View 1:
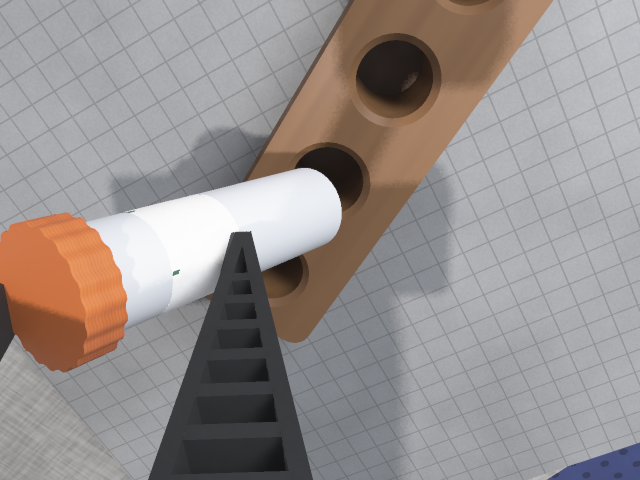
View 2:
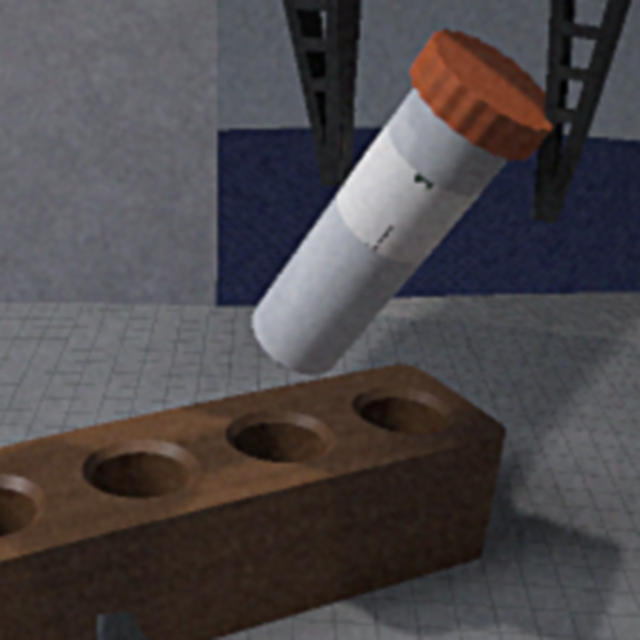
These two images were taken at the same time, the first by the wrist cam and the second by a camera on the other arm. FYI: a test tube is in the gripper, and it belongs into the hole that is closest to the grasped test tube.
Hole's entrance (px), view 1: [327, 184]
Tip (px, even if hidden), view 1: [310, 207]
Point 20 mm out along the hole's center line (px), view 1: [324, 209]
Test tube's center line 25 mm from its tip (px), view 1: [243, 229]
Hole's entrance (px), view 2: [280, 435]
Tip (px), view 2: [293, 339]
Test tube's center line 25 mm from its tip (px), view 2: [353, 262]
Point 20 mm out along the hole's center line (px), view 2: [284, 354]
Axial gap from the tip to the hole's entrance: 25 mm
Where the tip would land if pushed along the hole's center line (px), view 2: [287, 444]
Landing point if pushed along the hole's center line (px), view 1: [315, 174]
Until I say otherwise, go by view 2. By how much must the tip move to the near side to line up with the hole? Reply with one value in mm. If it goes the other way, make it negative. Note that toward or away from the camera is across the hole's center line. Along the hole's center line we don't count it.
-4
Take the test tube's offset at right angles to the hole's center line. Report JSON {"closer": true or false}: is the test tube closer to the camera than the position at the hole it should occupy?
{"closer": true}
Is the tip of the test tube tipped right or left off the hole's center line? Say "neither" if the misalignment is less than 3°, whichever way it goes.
Left
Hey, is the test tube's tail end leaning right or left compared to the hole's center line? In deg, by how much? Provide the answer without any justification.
26° right
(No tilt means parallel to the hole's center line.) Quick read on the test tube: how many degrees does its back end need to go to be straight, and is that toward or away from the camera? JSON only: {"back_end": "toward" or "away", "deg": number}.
{"back_end": "away", "deg": 22}
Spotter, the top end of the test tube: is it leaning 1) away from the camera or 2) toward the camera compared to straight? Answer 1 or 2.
2
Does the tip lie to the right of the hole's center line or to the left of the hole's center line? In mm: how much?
2 mm right
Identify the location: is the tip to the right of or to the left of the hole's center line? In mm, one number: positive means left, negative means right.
-2
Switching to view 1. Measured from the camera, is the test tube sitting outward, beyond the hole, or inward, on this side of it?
Inward
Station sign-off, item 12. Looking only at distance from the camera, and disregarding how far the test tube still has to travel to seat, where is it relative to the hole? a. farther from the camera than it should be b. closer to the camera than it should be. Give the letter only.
b
